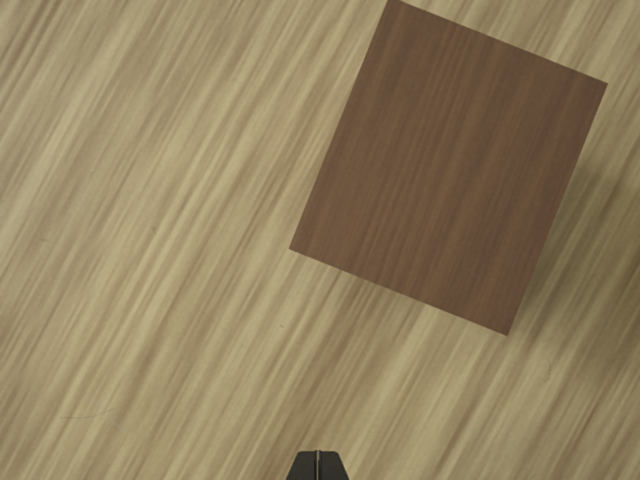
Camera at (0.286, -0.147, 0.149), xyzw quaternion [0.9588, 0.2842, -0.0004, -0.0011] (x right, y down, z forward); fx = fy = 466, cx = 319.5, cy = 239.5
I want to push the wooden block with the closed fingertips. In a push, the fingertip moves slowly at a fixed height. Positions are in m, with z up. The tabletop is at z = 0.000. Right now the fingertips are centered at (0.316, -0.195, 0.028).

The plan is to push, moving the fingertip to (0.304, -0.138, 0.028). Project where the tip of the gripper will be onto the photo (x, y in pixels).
(398, 250)

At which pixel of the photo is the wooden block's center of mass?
(421, 181)

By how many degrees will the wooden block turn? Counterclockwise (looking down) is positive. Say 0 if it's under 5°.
0

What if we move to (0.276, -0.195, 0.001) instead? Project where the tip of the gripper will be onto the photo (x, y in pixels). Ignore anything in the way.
(213, 348)
